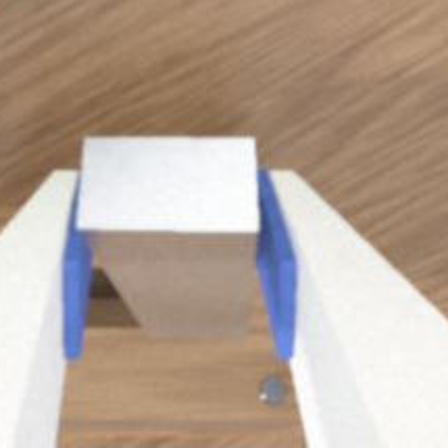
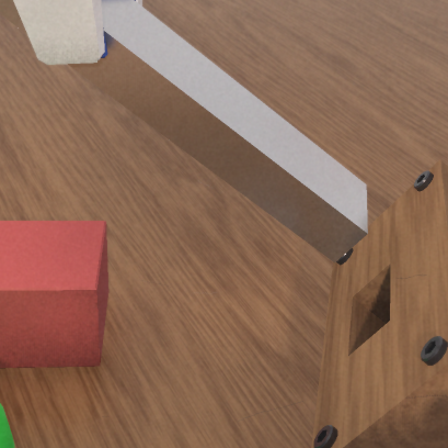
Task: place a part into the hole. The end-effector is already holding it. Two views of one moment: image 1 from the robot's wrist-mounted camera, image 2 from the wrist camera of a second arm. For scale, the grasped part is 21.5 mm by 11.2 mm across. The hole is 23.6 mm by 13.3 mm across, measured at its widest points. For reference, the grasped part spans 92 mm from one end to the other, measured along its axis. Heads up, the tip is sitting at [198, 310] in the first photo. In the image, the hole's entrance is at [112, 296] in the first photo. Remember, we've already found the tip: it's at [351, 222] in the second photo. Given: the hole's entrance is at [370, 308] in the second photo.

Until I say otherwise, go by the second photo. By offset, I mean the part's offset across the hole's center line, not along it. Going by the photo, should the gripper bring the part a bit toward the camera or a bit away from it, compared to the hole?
A bit toward the camera, 15.5 mm.

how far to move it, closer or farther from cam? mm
closer, 15.5 mm

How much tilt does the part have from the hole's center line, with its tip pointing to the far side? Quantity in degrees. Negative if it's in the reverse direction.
+5

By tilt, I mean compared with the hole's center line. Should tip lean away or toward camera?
toward

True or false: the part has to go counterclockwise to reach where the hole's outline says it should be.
True.

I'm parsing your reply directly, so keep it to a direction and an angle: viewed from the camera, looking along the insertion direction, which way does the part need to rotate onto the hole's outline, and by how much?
counterclockwise 2°

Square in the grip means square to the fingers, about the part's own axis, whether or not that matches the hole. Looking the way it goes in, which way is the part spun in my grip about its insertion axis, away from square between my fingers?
Clockwise

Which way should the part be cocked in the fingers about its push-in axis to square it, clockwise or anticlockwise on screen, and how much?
anticlockwise, 2°

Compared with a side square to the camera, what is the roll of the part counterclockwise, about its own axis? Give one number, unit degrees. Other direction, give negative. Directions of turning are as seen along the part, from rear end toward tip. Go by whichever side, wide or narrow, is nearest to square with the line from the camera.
-26

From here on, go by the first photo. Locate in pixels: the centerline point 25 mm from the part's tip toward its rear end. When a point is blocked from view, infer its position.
[193, 288]

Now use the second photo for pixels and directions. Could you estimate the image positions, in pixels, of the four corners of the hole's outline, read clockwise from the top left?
[352, 297], [390, 263], [390, 320], [348, 356]

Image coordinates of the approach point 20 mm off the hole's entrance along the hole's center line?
[303, 255]

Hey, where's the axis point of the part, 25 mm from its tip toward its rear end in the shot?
[271, 161]

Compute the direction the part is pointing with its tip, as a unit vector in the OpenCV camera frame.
[0.75, 0.57, 0.33]

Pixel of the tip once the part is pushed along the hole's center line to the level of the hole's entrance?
[385, 251]

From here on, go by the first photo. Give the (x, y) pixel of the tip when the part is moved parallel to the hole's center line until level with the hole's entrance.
[195, 319]

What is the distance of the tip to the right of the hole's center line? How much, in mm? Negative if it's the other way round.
+19.4
